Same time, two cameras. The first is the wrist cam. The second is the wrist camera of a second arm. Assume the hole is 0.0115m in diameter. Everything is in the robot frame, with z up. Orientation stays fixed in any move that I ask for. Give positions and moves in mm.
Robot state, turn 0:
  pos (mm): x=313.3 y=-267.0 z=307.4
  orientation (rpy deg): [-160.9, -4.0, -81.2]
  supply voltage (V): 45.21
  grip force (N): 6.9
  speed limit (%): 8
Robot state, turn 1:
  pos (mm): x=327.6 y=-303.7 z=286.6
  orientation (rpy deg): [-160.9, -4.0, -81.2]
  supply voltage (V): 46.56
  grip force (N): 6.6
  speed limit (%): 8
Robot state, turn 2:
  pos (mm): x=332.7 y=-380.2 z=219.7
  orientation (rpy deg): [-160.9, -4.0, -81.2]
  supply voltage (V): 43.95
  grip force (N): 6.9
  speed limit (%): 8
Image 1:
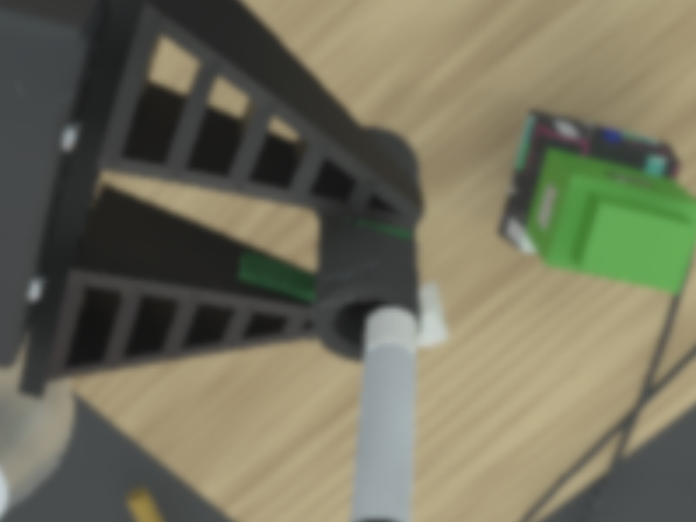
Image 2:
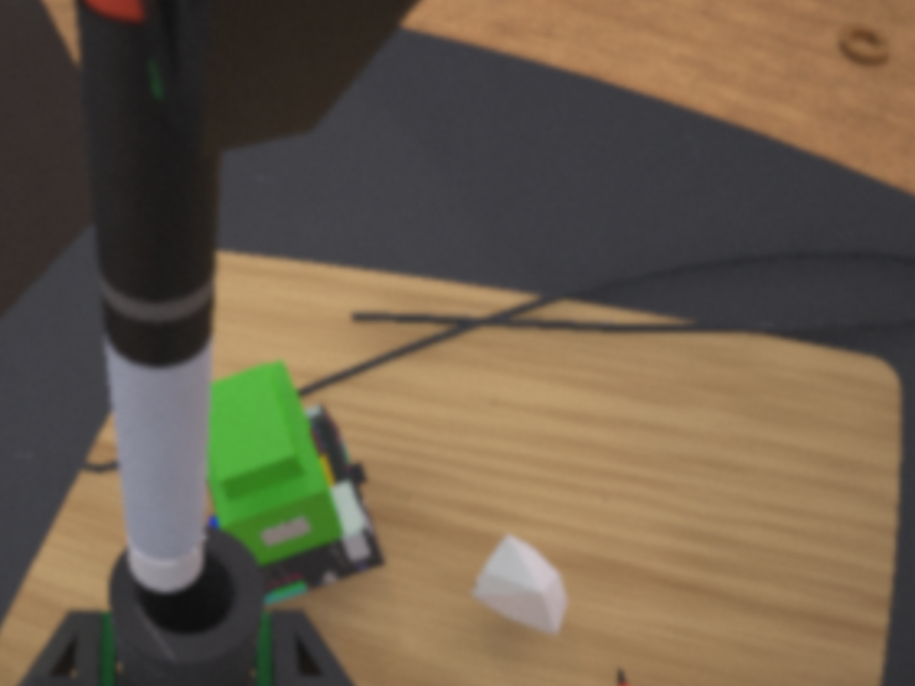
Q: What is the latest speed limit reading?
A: 8%
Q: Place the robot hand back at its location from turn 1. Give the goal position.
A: x=327.6 y=-303.7 z=286.6
